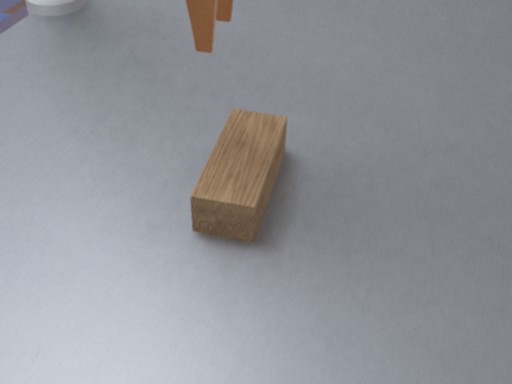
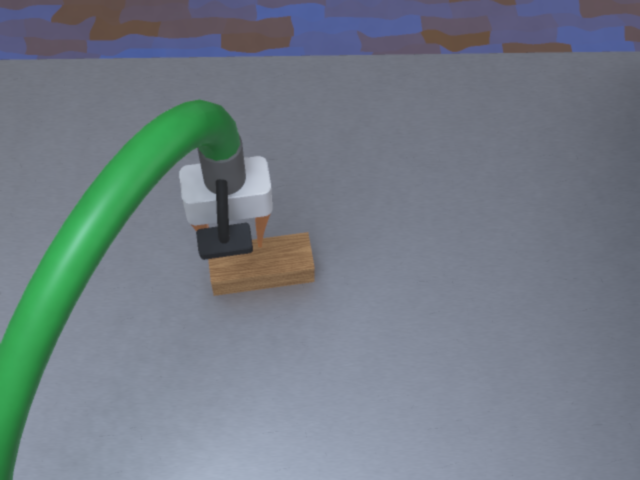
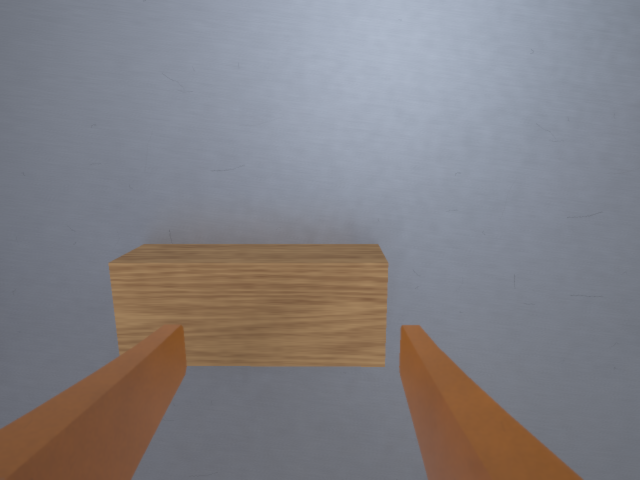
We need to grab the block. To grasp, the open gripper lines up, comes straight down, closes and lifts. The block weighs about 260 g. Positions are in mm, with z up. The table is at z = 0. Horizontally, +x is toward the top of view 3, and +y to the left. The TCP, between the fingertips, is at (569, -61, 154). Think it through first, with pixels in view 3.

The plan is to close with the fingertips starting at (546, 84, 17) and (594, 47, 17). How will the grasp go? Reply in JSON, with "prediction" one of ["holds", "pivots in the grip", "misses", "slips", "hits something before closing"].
Open fingertips: (78, 276) and (129, 199)
Their height above the table: 17 mm
Way in: clear.
Between the pads: nothing. They close 10 mm to the side of it.
Answer: {"prediction": "misses"}
